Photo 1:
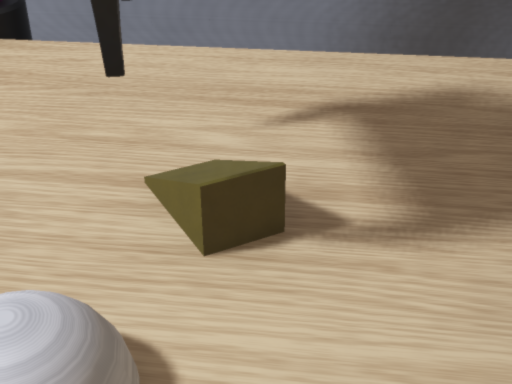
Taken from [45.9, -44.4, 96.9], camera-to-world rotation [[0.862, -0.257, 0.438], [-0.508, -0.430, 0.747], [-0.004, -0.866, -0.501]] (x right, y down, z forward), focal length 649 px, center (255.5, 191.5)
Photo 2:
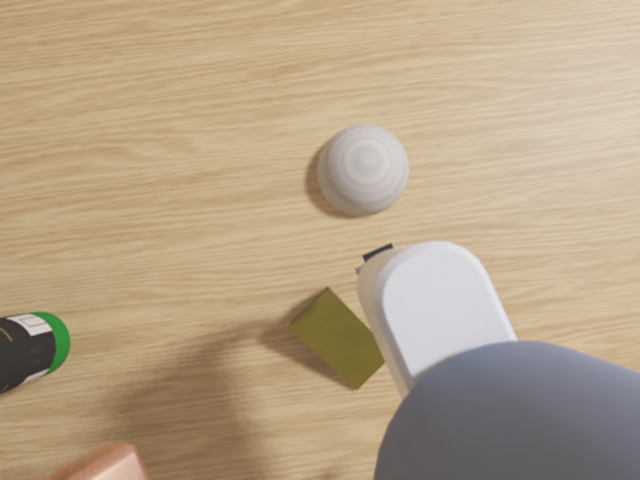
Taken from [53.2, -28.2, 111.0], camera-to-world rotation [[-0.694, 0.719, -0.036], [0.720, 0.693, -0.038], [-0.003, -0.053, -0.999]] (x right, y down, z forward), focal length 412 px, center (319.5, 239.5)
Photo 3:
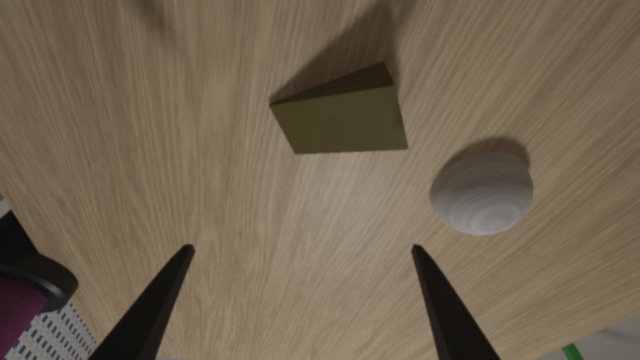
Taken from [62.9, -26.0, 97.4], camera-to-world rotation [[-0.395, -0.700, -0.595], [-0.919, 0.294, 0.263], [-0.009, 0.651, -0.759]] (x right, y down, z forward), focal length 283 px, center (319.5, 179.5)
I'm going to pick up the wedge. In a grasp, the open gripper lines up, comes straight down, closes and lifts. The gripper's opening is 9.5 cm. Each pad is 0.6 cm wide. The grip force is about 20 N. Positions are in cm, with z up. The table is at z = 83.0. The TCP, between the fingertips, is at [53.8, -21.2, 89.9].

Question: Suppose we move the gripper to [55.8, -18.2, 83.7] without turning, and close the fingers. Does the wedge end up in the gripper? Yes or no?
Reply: No

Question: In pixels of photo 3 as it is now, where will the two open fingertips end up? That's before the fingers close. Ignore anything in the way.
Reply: [167, 152] and [328, 152]

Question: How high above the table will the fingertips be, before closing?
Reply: 0.7 cm
